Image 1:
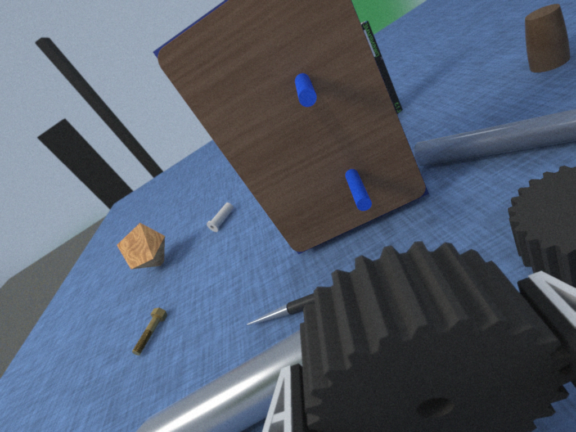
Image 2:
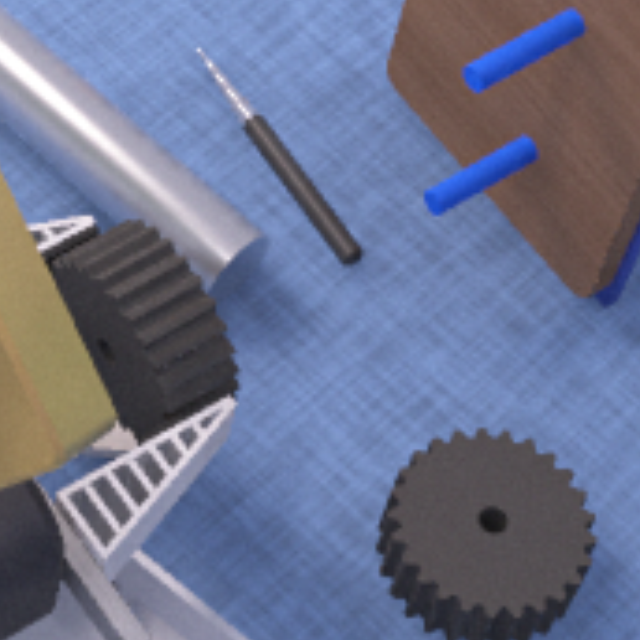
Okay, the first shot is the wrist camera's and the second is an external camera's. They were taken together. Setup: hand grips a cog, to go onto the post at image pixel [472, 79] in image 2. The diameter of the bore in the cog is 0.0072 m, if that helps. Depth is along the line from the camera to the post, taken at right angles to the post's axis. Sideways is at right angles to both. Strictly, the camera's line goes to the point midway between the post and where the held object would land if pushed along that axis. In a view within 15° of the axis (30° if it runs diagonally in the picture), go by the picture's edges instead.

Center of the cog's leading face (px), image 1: [402, 324]
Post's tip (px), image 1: [307, 97]
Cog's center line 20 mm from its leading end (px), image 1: [434, 407]
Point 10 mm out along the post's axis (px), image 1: [309, 104]
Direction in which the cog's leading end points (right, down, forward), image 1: [-0.03, -0.53, 0.84]
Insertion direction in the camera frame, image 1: [-0.03, -0.53, 0.84]
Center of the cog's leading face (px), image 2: [176, 312]
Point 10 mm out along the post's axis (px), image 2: [439, 97]
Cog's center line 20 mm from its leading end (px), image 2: [107, 352]
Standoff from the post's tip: 80 mm
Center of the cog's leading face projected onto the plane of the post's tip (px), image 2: [439, 164]
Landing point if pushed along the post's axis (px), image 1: [346, 178]
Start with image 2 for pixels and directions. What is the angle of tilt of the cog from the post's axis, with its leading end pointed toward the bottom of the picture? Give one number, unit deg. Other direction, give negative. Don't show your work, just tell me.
0
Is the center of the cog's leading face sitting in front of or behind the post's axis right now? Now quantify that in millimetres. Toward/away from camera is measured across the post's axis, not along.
Behind, 37 mm
